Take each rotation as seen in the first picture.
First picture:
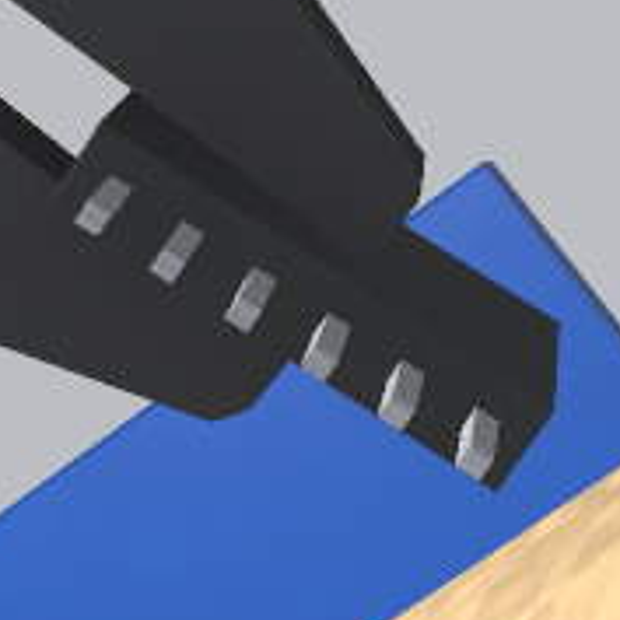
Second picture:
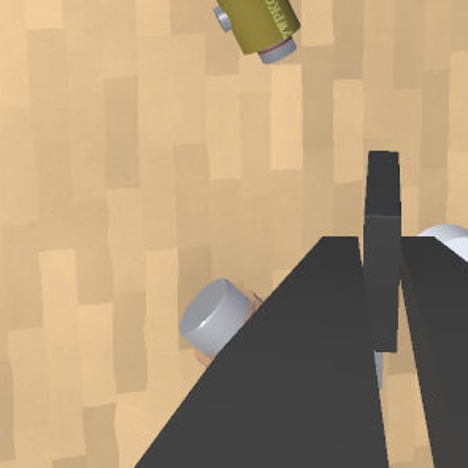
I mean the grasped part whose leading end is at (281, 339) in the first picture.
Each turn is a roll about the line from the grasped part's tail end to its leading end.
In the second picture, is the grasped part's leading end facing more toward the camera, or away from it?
away
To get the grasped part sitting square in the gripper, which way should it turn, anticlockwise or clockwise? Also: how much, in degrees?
5° clockwise
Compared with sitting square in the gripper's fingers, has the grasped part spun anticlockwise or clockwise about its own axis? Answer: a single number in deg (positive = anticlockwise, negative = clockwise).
5
